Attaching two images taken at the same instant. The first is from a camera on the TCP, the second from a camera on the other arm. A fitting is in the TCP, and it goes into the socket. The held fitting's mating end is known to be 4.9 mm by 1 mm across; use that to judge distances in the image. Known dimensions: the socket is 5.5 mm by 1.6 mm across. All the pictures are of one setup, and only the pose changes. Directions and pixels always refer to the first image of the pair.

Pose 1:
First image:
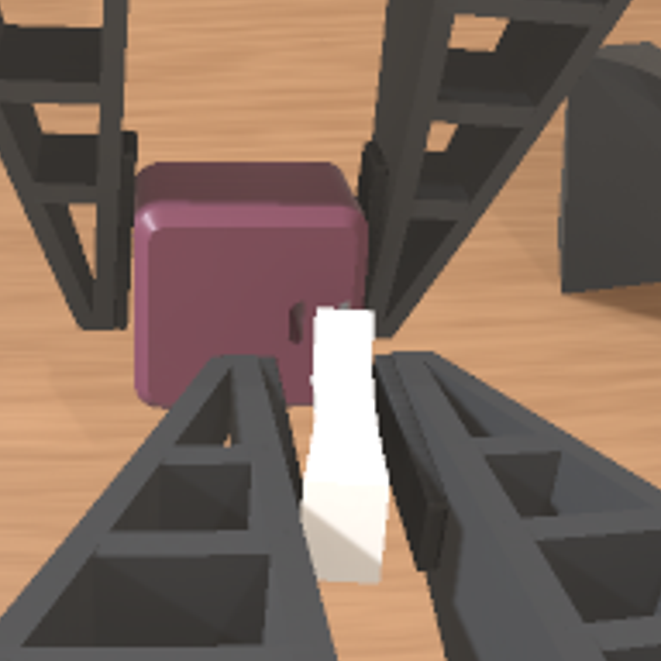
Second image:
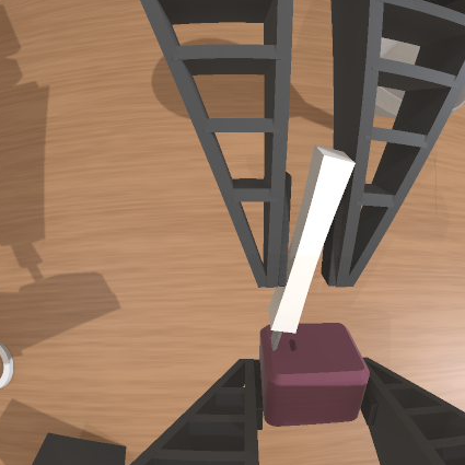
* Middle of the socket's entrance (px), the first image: [296, 323]

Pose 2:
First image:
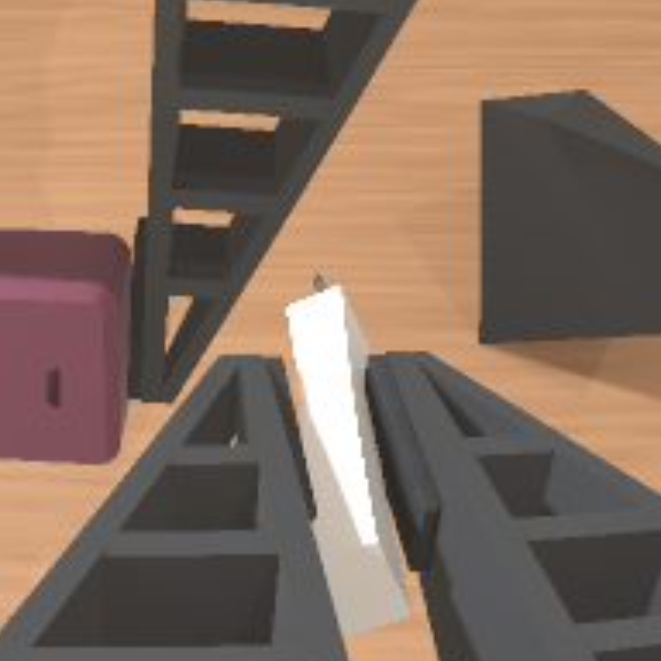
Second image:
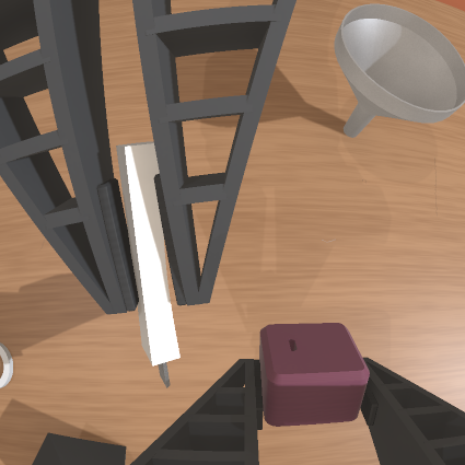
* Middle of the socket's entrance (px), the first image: [53, 388]

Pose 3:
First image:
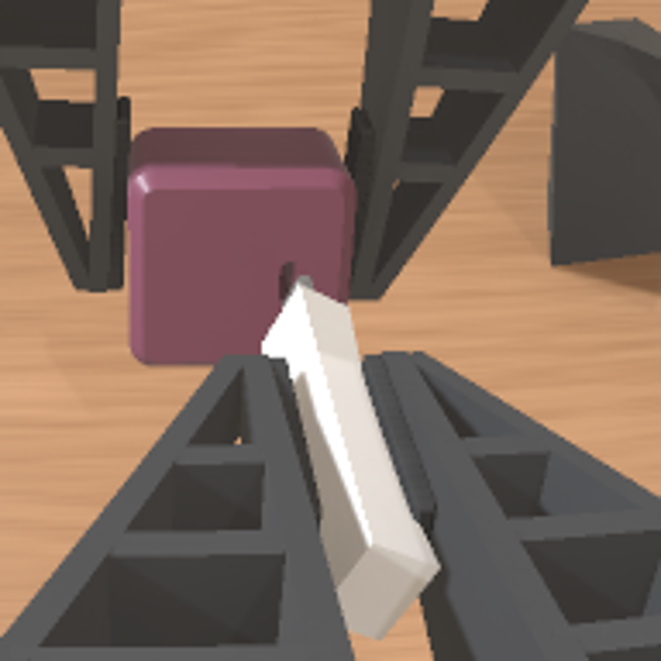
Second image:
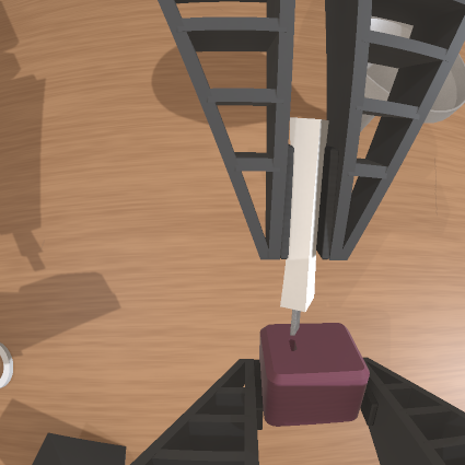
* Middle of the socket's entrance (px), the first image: [286, 283]

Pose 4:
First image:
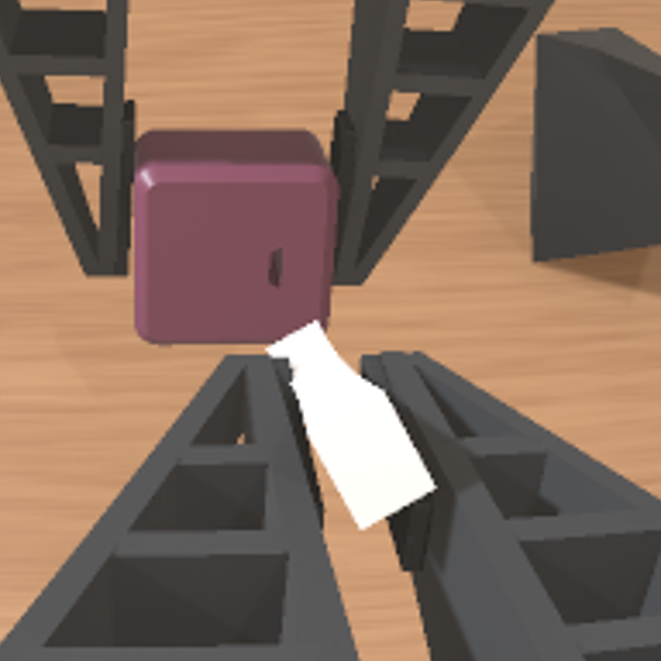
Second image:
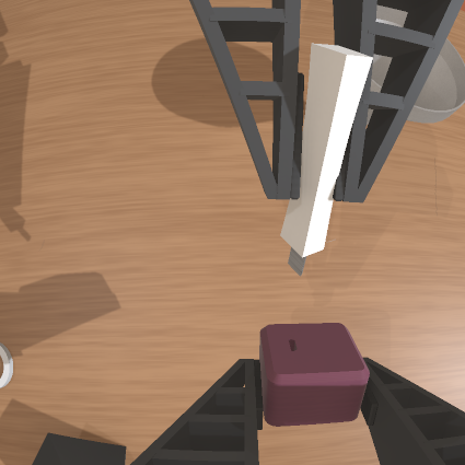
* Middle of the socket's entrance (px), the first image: [275, 268]
